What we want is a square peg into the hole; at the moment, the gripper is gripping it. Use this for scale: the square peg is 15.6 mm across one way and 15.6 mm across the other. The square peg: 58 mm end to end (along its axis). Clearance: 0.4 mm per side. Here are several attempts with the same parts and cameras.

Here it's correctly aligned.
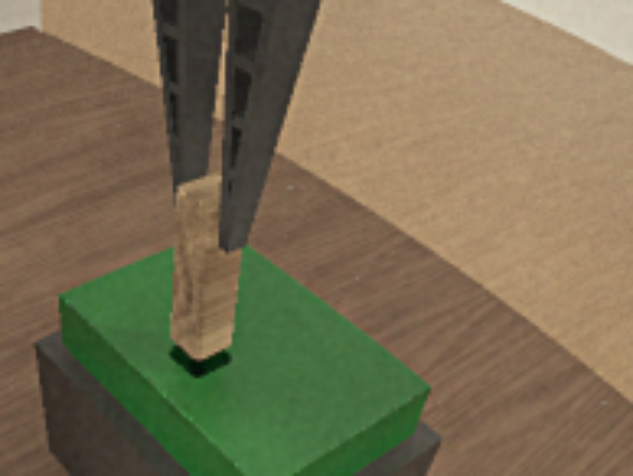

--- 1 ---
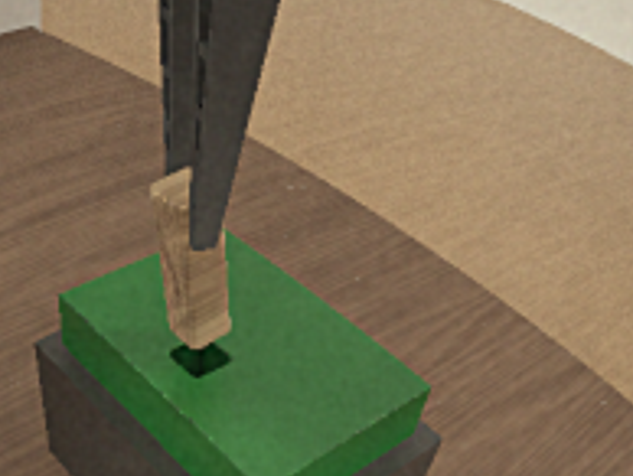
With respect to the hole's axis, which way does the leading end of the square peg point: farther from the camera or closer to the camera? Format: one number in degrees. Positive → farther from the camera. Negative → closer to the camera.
5.9

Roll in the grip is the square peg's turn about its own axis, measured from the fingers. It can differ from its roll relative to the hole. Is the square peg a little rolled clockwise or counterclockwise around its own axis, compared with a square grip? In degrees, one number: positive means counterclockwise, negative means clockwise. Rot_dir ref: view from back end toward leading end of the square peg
18.3

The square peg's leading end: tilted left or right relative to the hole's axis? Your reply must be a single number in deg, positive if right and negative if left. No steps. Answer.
6.7
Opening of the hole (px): (200, 355)

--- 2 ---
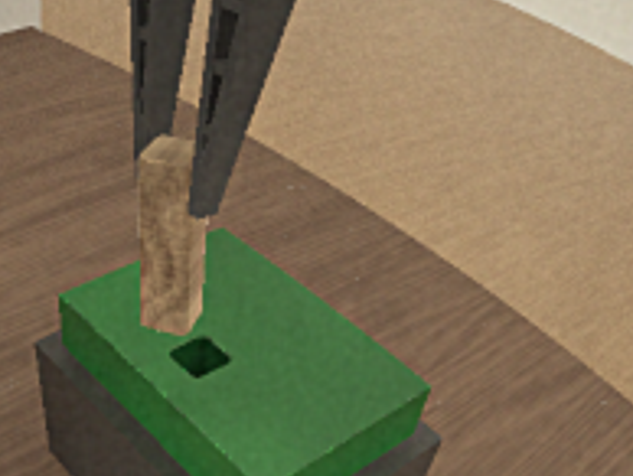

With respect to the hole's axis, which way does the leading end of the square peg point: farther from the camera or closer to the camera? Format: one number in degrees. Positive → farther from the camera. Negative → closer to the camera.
-0.9

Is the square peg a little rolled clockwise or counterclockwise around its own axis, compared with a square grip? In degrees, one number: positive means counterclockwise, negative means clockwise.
31.0

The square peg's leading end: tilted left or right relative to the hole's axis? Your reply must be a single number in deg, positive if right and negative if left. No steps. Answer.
0.8
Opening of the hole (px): (200, 355)

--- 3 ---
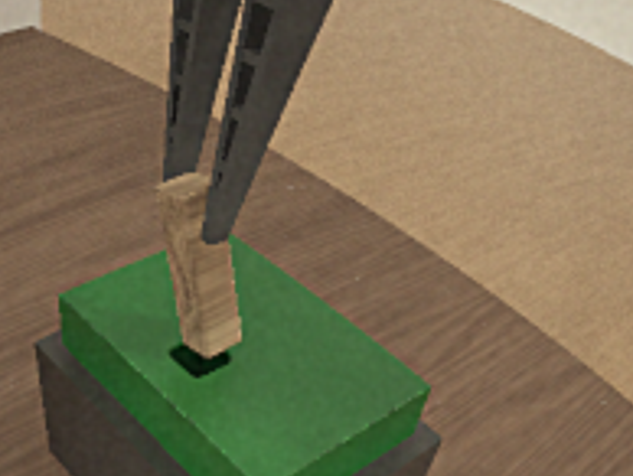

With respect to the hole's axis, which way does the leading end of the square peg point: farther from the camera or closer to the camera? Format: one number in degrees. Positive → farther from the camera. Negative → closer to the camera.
-7.6

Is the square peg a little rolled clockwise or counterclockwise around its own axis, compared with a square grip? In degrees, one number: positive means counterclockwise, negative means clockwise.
4.5

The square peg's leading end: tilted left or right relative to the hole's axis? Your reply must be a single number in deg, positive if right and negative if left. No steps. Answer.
11.4
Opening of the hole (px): (200, 355)

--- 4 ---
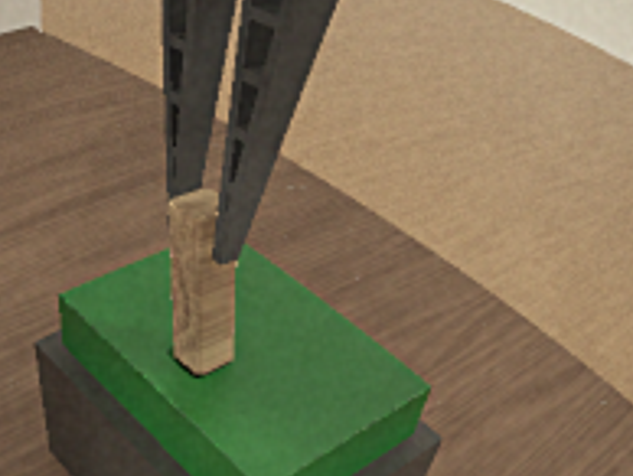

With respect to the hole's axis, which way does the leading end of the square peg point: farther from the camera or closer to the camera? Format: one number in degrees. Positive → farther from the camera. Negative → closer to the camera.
-4.6

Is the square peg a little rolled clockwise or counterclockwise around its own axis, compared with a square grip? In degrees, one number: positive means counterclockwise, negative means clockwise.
-1.8

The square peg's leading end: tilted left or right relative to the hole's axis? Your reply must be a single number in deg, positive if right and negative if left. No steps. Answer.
3.9
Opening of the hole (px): (200, 355)

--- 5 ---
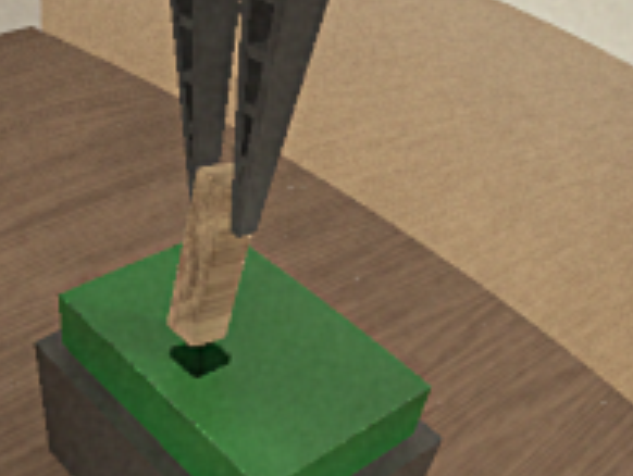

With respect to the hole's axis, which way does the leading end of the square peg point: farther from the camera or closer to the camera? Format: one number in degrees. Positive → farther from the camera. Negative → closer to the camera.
-5.7

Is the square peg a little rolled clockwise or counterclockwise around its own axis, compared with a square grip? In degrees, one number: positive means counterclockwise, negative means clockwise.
0.0

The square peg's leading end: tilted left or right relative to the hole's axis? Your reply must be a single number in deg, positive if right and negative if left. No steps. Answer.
-6.8
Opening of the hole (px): (200, 355)

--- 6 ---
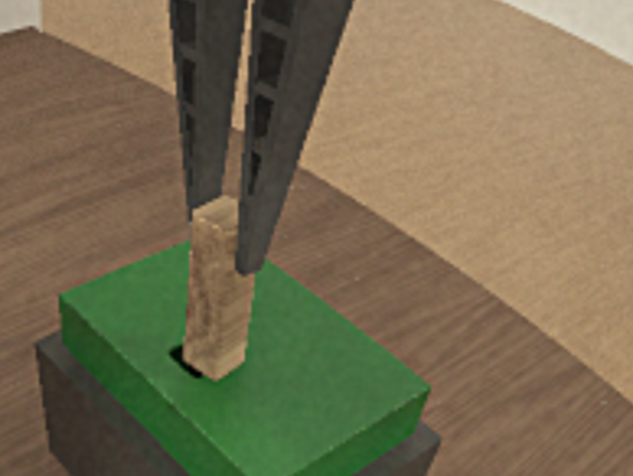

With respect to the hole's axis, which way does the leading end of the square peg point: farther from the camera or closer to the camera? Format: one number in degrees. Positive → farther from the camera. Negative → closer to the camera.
0.0

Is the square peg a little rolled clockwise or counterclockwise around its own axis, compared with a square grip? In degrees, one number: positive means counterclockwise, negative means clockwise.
8.1

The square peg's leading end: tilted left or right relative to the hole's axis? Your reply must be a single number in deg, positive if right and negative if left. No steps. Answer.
0.0
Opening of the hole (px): (200, 355)

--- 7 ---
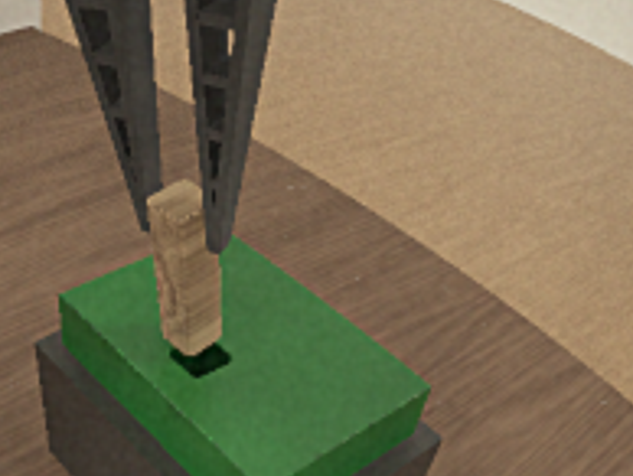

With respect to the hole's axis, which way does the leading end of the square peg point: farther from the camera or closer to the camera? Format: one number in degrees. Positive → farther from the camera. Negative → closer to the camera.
5.9

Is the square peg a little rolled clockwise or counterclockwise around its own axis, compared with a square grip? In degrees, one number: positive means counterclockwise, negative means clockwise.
-19.1

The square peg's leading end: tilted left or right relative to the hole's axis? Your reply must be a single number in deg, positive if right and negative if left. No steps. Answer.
5.3
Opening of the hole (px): (200, 355)
